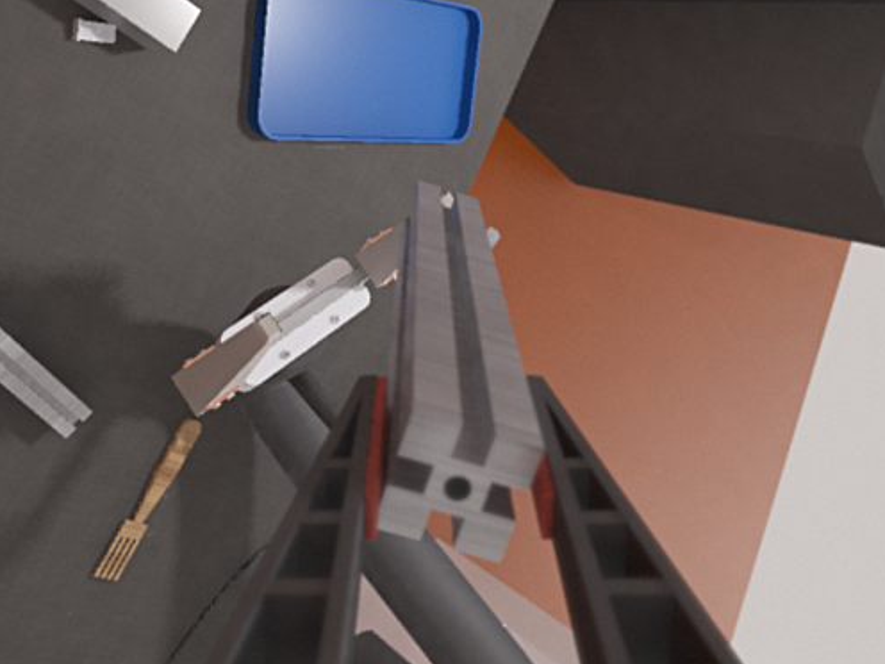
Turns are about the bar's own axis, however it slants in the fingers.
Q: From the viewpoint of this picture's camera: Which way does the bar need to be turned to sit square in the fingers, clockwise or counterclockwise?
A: Counterclockwise
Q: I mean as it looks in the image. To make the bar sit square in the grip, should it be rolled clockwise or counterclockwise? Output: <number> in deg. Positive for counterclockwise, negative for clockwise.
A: 18
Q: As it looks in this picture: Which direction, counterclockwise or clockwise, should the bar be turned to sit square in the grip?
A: Counterclockwise
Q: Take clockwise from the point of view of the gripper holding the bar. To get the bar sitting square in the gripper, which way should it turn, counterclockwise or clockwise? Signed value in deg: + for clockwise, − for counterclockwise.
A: -18
